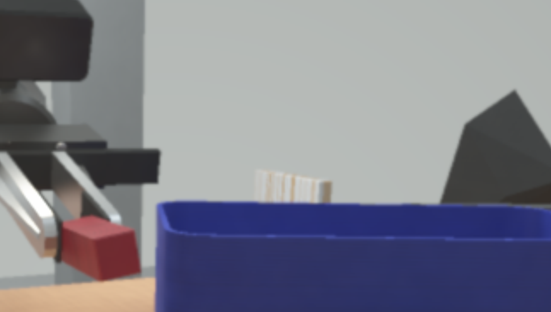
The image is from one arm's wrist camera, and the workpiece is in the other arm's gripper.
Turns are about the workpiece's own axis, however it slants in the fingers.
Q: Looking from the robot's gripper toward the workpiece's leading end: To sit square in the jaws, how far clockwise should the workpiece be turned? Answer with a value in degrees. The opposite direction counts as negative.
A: -9
